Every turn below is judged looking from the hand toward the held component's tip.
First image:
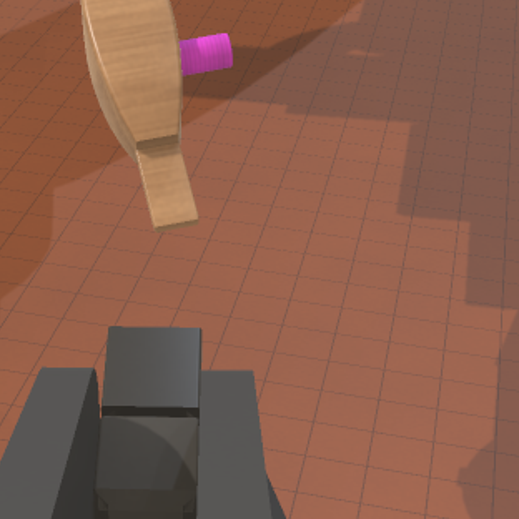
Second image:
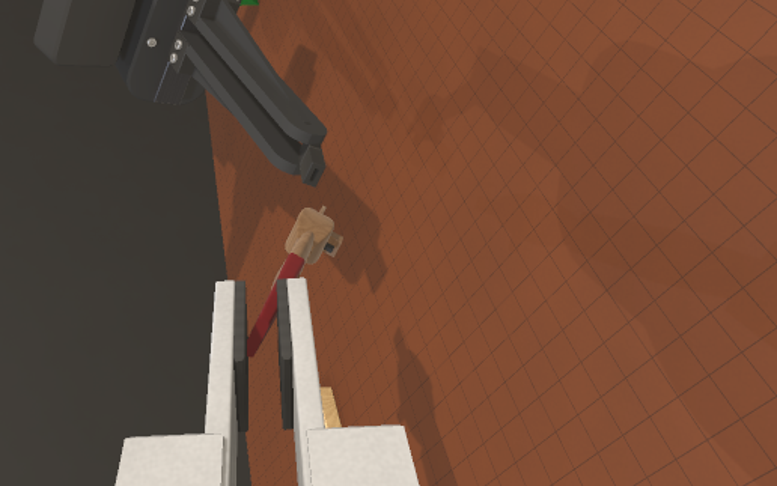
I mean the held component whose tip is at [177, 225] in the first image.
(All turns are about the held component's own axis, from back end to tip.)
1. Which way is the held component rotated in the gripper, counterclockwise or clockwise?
Clockwise
